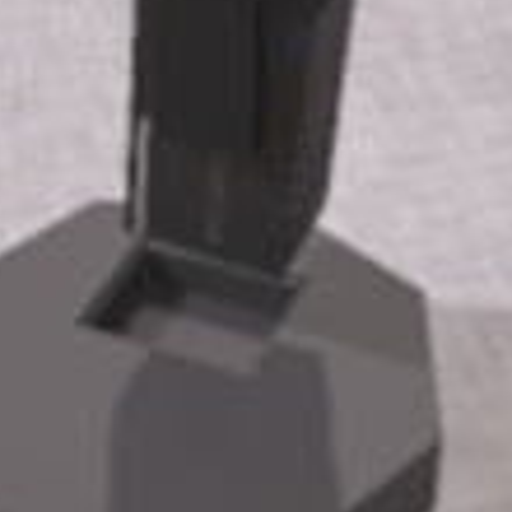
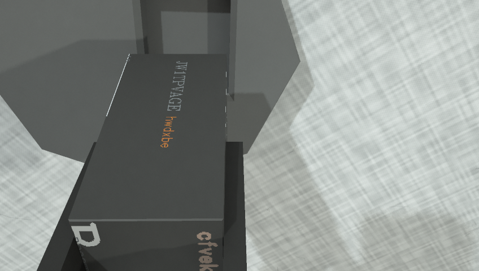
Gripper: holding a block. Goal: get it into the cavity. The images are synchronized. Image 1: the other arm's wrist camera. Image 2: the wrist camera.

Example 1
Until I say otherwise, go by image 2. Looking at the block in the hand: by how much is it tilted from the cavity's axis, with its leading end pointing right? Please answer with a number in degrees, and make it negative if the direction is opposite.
-1
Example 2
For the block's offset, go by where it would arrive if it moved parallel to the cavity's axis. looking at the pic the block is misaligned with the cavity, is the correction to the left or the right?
to the left
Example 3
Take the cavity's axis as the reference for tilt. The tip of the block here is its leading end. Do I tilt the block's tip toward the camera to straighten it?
No.
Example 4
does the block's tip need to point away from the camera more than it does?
yes
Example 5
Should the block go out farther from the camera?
No
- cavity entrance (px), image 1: (194, 300)
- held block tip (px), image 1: (227, 216)
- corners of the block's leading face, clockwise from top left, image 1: (176, 156), (327, 202), (282, 282), (123, 231)
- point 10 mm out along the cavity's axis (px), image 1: (193, 262)
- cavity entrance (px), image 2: (186, 48)
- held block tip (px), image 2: (182, 103)
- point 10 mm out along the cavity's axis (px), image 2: (183, 61)
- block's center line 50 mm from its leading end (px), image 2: (161, 246)
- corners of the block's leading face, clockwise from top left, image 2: (129, 53), (226, 53), (227, 146), (144, 147)
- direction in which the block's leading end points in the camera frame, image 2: [-0.01, -0.62, 0.78]
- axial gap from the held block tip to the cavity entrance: 23.5 mm
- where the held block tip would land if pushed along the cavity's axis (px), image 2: (188, 68)
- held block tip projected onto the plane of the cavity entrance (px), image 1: (227, 307)
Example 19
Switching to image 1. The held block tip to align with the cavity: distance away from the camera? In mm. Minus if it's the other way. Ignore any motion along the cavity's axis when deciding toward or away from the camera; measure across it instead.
2.3
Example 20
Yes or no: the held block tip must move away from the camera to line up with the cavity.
yes
